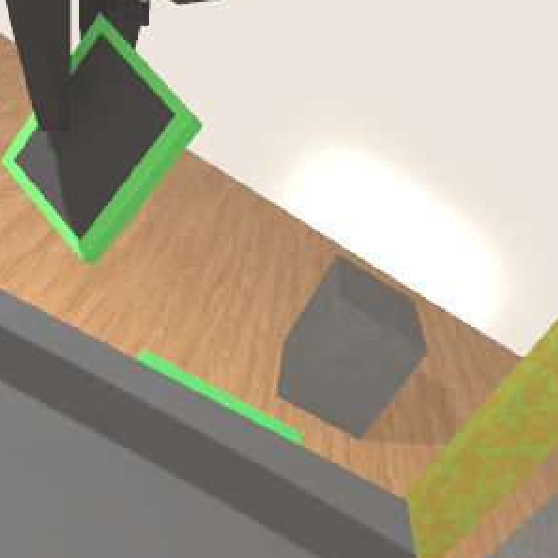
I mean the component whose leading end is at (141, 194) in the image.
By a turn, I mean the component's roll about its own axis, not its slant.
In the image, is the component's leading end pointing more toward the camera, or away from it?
toward

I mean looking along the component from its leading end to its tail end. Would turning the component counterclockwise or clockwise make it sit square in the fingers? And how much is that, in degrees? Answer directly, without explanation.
counterclockwise, 17°
